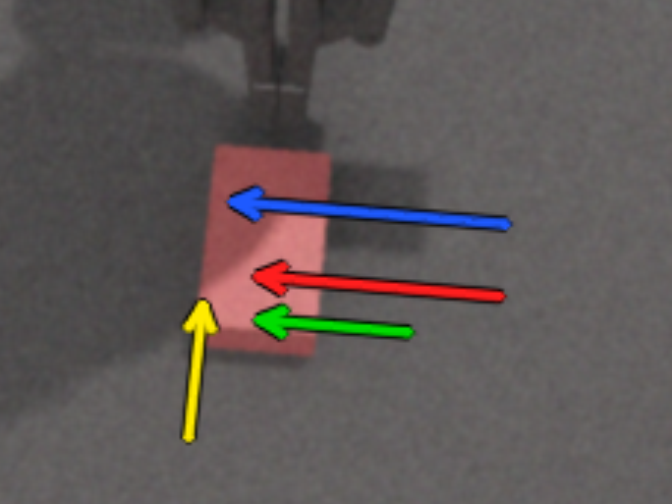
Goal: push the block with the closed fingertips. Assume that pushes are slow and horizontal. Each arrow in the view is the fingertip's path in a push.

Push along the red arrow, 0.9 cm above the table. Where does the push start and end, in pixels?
From [500, 296] to [259, 276]

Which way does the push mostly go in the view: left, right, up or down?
left

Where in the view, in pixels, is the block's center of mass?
[264, 250]

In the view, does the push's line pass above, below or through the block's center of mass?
Below it

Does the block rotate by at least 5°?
Yes
